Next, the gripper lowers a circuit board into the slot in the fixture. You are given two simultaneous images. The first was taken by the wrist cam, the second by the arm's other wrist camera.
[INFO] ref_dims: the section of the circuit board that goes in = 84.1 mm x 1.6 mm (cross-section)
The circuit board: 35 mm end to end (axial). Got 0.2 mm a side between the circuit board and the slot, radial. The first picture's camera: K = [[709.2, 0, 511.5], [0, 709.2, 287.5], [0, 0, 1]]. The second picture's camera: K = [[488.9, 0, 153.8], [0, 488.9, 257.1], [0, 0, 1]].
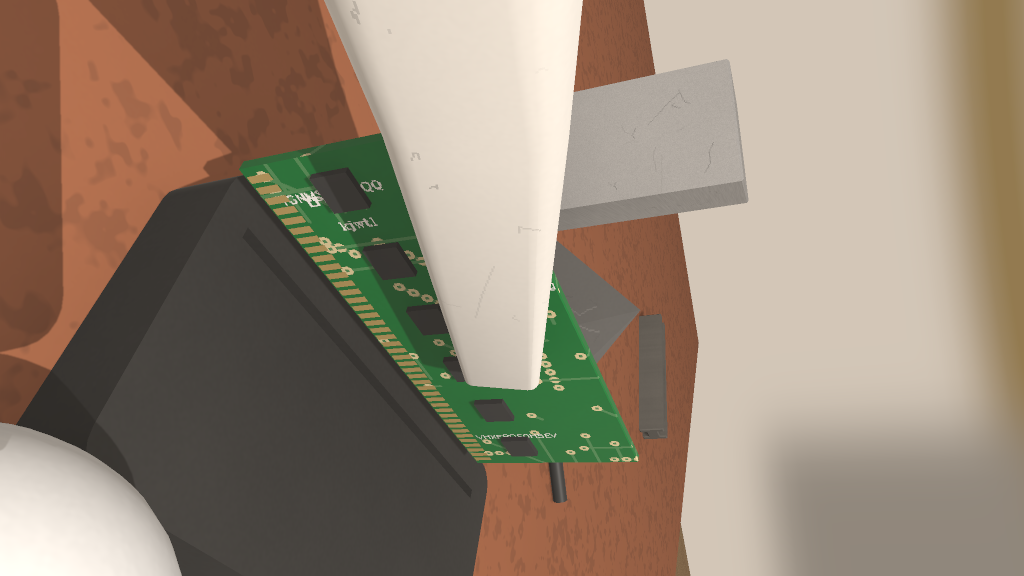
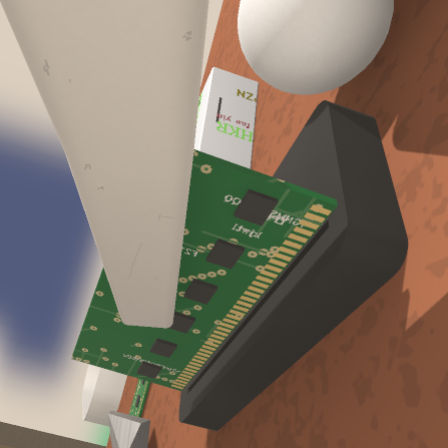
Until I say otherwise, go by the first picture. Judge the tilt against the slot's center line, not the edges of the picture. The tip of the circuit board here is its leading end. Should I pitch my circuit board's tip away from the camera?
No.
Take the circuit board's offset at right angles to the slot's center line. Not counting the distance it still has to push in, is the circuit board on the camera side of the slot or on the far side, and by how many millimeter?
On the camera side, 4.5 mm.
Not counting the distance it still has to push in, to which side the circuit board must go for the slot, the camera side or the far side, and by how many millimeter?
To the far side, 4.5 mm.
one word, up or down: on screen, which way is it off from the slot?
up
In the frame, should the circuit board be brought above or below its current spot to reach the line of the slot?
Below
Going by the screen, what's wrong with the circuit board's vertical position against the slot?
It's high
